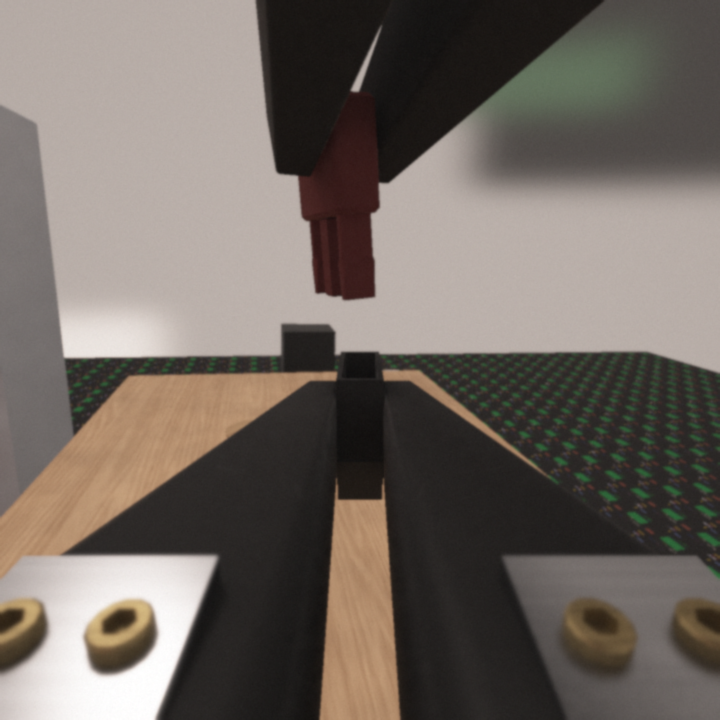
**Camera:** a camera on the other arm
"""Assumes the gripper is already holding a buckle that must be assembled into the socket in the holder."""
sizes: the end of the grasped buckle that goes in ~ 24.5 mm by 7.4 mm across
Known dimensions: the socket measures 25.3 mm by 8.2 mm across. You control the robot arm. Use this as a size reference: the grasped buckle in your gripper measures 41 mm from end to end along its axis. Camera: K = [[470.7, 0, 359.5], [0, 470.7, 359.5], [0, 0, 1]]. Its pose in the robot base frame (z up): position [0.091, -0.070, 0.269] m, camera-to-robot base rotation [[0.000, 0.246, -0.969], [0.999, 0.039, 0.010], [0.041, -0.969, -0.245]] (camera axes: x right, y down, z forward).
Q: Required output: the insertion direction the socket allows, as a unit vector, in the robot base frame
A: [0.00, 0.04, -1.00]
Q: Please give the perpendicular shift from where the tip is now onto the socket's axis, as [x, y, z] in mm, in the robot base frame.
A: [1.0, 4.1, 0.2]
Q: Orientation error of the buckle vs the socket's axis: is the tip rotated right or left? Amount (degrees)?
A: right, 3°
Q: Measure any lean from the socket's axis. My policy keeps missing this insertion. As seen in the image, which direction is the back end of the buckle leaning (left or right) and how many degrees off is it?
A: Left, 3 degrees
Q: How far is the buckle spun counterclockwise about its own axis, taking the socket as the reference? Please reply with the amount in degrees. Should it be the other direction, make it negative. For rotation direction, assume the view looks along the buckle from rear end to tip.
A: 23
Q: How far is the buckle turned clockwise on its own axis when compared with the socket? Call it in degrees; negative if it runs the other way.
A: -23
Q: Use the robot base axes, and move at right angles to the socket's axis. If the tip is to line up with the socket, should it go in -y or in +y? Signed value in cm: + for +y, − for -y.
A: 0.41
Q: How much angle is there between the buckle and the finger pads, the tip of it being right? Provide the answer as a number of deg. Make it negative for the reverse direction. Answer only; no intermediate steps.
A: 5
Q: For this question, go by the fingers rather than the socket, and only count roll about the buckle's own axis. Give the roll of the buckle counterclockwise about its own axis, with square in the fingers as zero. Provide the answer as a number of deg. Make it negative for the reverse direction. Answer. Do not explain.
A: 0
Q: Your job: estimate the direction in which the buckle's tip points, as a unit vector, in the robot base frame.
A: [0.00, 0.10, -0.99]
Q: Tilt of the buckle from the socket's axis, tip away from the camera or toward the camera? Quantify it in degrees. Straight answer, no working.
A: 0°
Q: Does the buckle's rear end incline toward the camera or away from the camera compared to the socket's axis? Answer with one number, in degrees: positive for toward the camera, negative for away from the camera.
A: 0
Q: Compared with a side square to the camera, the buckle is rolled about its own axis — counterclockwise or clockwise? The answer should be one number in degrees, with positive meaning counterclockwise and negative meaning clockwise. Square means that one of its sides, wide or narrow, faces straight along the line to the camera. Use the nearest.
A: 21
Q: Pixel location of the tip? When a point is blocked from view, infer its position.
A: [343, 295]
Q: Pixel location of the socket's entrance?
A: [359, 364]
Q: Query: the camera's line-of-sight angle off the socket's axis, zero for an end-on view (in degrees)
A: 75°
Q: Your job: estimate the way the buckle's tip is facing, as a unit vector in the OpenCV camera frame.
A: [0.06, 0.97, 0.25]
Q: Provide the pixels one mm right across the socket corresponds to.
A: 4.0
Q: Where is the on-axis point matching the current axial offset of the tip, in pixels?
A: [359, 295]
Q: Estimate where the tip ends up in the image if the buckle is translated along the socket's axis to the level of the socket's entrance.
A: [343, 363]
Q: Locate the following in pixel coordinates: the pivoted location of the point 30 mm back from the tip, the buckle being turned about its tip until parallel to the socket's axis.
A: [342, 162]
